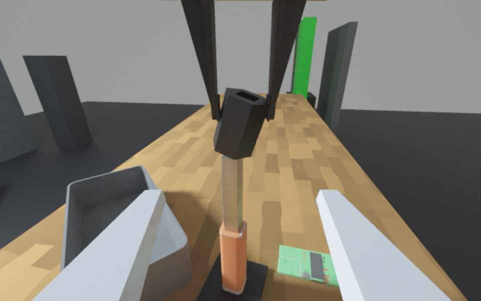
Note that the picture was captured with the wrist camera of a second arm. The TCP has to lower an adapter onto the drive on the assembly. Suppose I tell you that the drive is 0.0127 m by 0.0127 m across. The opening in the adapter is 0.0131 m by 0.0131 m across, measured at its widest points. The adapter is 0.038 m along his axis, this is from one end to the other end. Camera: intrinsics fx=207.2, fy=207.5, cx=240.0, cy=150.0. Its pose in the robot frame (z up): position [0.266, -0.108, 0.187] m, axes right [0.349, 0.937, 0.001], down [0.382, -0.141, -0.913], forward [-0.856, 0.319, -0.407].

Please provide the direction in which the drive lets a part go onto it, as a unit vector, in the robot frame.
[0.00, 0.00, -1.00]
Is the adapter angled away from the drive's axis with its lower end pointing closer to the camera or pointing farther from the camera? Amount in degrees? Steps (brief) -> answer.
If it were straight, the adapter would be seen about 67° from end-on
It's seen about 61° from end-on
Its rear end leans 67 - 61 = 6° closer to the camera, so its lower end points farther from the camera
=> Farther, 6°
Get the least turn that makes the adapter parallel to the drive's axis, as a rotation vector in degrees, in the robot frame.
[13, -11, 0]
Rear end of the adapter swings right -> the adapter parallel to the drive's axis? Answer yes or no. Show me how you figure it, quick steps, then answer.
Lower end at (231, 148)
30 mm back along its center line: (243, 108)
If it were straight, that would be at (230, 105)
The difference has a component of 12.8 px right
At about 1.57 px/mm, that's 12.8 / 1.57 = 8.2 mm
Its rear end leans asin(8.2 / 30) = 16° that way, so its lower end points left
=> No
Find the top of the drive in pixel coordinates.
(232, 155)
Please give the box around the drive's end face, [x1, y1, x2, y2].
[220, 150, 243, 160]
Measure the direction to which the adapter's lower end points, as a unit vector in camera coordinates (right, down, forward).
[-0.28, 0.83, 0.48]
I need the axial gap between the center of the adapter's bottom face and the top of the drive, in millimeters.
6.2 mm
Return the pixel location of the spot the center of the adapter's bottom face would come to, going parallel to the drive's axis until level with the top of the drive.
(231, 156)
